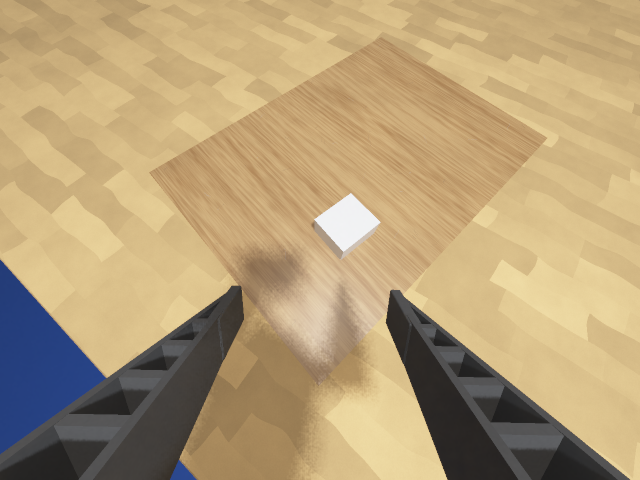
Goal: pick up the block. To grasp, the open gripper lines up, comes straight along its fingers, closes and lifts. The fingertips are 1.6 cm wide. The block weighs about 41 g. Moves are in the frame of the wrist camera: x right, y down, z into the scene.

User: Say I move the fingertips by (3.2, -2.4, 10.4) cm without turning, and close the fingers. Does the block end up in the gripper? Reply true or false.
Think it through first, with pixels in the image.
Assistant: Open fingertips: (315, 246) and (388, 248)
Their height above the table: 1.0 cm
Way in: clear.
The fingers overlap it by 1.8 cm from their tips.
They meet a corner or a slope.
That's too steep for friction to hold.
Answer: false
